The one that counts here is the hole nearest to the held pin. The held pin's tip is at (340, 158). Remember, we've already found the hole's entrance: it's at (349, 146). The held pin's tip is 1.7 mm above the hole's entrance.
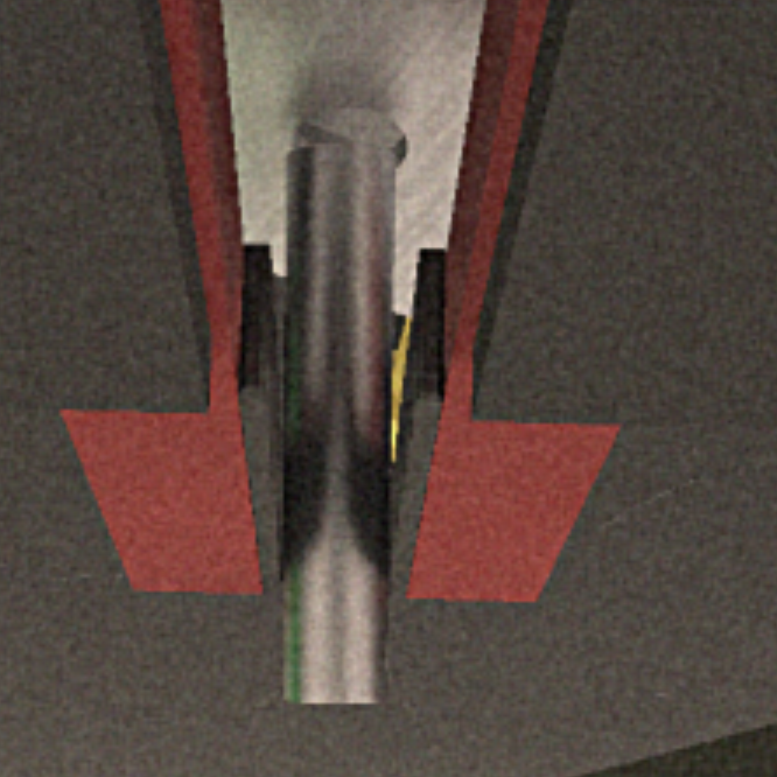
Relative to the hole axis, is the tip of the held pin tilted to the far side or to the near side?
near side

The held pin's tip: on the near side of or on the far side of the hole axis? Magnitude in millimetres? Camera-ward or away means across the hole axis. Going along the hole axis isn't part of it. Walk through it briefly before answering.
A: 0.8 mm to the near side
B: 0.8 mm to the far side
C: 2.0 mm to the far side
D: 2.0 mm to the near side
Tip at (340, 158), hole at (349, 146)
Gap along the axis ≈ 1.7 mm
Pushed straight in, it lands at (341, 139)
Its miss has a component of 6.8 px to the near side
Scale that way ≈ 8.08 px/mm
Offset = 6.8 / 8.08 = 0.8 mm
Final answer: A

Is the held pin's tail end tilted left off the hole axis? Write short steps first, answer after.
Tip at (340, 158)
30 mm back along its center line: (336, 543)
If it were straight, that would be at (320, 515)
The difference has a component of 17.7 px right
At about 12.64 px/mm, that's 17.7 / 12.64 = 1.4 mm
Its tail end leans asin(1.4 / 30) = 3° that way, so its tip points left
Final answer: no

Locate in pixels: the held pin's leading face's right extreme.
(396, 158)

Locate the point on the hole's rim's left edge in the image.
(291, 143)

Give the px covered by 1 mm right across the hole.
12.5
